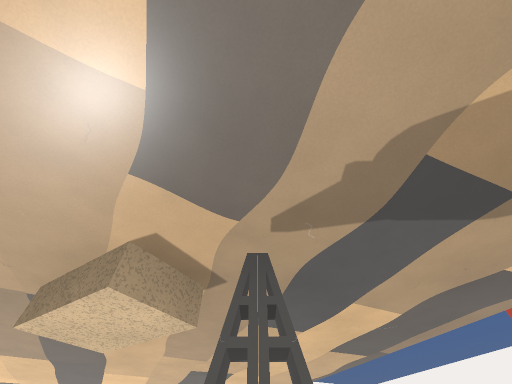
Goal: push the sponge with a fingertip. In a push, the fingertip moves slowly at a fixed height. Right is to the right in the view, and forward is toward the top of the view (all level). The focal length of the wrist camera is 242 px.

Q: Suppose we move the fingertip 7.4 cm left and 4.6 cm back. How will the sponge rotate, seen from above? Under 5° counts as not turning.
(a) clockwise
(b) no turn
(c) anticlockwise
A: b

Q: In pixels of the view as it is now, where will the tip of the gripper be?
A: (136, 302)

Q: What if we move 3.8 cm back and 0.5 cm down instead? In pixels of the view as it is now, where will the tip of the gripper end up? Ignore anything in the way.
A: (257, 287)
